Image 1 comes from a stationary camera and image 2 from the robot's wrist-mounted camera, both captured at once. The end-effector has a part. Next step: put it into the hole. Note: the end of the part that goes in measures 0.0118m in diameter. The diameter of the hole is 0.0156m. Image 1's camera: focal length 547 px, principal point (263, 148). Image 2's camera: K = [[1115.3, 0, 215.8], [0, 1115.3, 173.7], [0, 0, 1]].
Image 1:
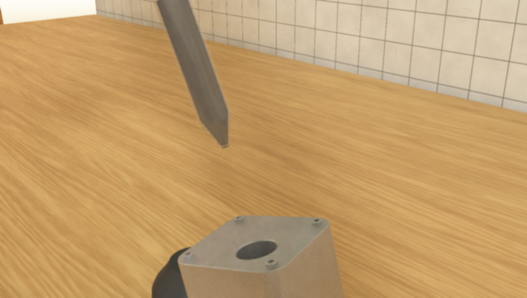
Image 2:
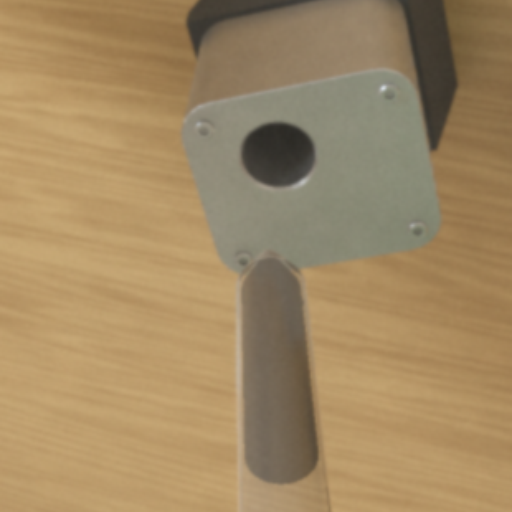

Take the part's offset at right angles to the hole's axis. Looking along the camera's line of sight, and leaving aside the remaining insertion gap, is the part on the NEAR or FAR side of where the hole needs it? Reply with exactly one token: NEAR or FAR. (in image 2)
NEAR
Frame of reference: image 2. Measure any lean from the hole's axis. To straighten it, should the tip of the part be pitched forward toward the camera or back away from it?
The tip should be pitched forward toward the camera.
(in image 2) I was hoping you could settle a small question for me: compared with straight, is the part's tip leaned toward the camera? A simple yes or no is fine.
No
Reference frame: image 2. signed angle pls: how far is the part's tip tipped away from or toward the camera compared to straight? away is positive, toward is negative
+5°
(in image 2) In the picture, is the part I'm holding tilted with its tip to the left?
Yes
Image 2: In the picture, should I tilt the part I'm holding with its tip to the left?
No
